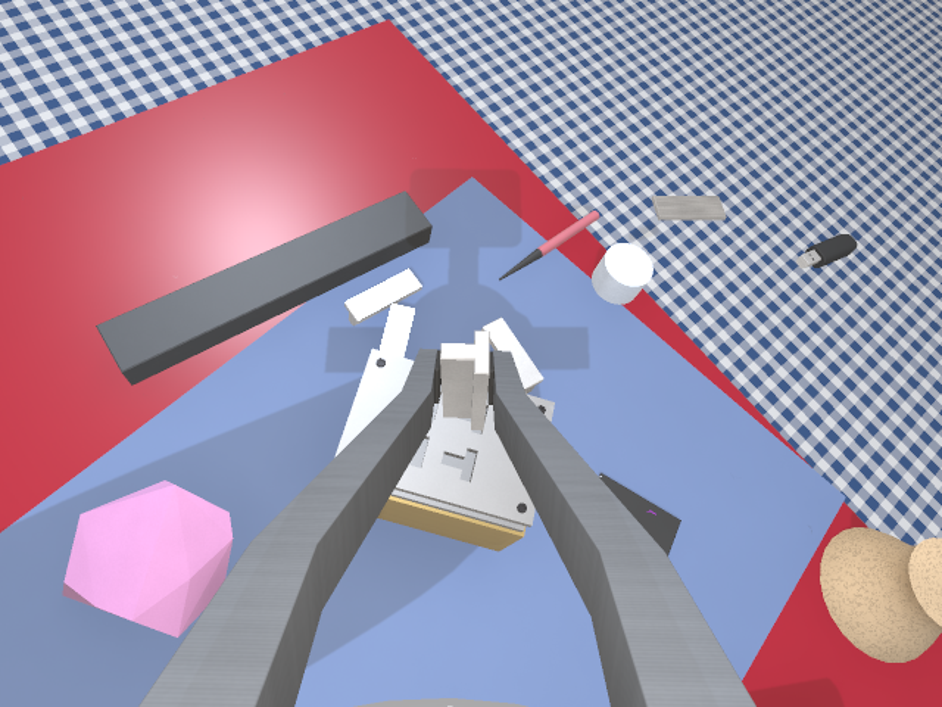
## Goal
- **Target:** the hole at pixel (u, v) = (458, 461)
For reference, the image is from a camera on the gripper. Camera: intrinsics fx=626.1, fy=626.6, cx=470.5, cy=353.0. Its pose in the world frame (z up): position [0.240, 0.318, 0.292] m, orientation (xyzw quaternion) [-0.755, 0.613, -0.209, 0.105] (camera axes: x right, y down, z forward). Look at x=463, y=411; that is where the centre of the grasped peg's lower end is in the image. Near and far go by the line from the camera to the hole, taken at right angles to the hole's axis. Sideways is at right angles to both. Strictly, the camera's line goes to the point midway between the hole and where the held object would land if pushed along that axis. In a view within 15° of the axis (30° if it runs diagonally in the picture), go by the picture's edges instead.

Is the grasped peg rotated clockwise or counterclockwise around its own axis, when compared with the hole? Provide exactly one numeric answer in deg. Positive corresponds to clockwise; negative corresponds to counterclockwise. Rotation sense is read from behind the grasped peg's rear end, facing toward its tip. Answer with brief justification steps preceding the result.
Across its tip, its midline runs from x=445, y=411 to x=482, y=412
Matched to the hole, that would run from x=445, y=407 to x=481, y=415
So it's rolled about 12° counterclockwise
Answer: -12
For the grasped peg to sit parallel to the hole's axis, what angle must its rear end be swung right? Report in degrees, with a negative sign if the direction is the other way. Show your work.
Tip at x=463, y=411
30 mm back along its center line: x=464, y=370
If it were straight, that would be at x=482, y=375
The difference has a component of 18.1 px left
At about 3.59 px/mm, that's 18.1 / 3.59 = 5.0 mm
Its rear end leans asin(5.0 / 30) = 10° that way, so its tip points right
Answer: +10
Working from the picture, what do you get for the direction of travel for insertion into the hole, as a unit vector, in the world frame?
[0.00, 0.00, -1.00]
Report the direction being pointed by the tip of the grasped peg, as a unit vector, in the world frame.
[-0.02, -0.17, -0.98]
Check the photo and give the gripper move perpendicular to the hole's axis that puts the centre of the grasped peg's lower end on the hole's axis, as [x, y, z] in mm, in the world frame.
[0.2, -8.0, 0.0]
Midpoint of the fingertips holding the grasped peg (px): x=464, y=366
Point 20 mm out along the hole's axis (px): x=467, y=447
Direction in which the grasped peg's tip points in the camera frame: [-0.02, 0.46, 0.89]
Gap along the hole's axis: 56.4 mm
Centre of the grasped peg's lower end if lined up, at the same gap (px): x=487, y=416
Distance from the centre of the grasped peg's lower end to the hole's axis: 8.0 mm
